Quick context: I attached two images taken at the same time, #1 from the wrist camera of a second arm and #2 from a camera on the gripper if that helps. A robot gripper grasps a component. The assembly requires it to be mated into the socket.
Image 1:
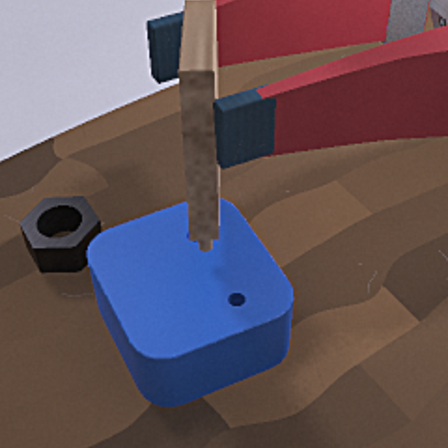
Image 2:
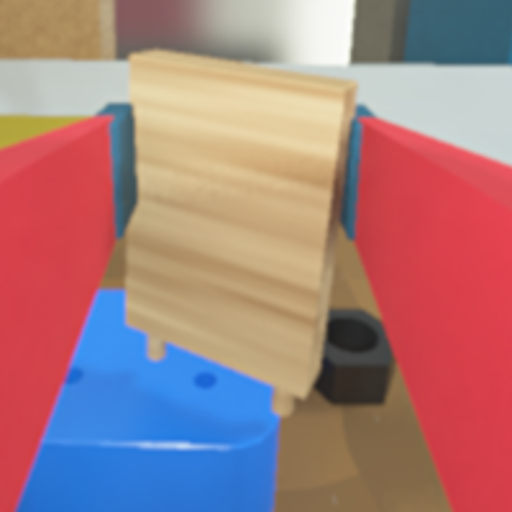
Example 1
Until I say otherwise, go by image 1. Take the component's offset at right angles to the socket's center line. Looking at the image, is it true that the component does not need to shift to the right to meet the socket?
No
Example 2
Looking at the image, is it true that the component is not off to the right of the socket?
Yes
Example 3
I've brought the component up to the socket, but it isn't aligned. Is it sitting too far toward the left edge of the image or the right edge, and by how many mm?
The left edge, 2.1 mm
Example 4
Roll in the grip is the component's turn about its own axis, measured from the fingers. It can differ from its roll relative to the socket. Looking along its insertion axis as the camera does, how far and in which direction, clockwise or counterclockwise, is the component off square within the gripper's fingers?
It's 26° clockwise off square in the fingers.
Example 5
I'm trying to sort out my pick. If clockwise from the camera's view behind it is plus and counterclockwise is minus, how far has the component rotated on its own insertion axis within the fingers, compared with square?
26°
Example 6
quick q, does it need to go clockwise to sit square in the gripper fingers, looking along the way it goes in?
no
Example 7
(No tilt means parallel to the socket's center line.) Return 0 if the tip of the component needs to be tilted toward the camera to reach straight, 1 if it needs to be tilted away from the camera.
1
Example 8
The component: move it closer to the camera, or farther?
Closer
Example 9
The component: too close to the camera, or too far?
Too far
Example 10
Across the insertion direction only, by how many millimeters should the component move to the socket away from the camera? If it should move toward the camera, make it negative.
-18.0 mm
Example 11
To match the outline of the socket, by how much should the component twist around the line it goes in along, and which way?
Anticlockwise, 26°.
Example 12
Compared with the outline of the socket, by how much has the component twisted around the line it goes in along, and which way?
Clockwise, 26°.
